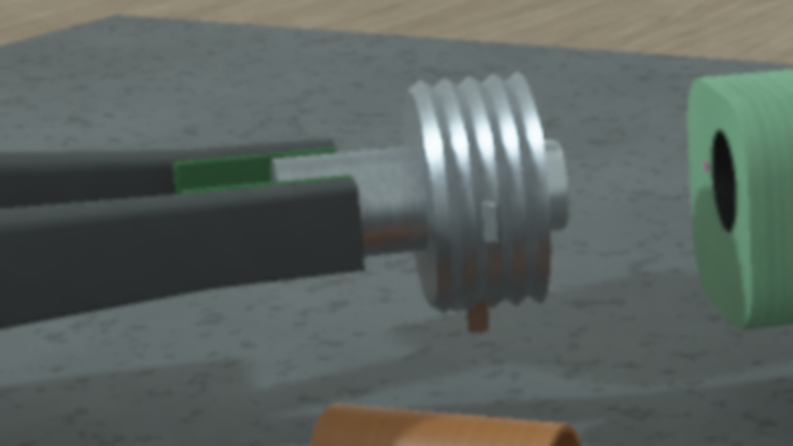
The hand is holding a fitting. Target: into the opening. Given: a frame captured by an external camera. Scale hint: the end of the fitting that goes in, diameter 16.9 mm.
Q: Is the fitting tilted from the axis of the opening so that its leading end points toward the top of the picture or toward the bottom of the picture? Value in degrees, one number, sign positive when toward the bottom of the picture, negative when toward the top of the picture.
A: 0

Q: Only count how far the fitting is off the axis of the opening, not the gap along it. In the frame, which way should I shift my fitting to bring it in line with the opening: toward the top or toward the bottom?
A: bottom

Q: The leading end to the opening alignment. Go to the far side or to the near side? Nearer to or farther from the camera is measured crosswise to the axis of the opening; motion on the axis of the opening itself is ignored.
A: near side

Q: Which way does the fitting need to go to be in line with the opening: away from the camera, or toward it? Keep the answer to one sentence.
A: It needs to go toward the camera.
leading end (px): [560, 184]
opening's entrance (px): [724, 180]
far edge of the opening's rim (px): [711, 182]
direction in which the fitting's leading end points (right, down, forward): [0.97, -0.11, 0.23]
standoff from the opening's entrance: 2.90 cm
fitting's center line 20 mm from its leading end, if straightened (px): [452, 195]
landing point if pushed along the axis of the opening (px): [712, 170]
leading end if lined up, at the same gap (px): [569, 196]
